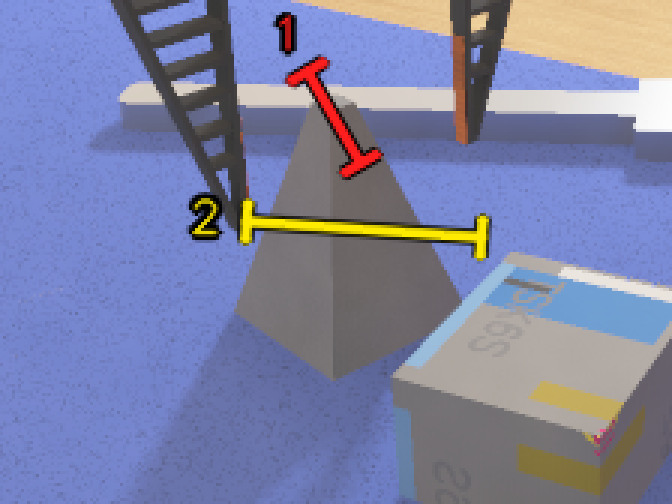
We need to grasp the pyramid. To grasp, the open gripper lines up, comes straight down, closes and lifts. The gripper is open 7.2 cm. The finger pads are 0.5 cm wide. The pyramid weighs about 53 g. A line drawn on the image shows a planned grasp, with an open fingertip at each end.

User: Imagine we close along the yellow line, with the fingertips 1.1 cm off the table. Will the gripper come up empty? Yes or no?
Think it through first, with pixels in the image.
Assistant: Open fingertips: [246, 221] and [481, 237]
Way in: clear.
The fingers overlap it by 0.6 cm from their tips.
They only catch its edge, so the first finger pushes it aside.
Answer: Yes
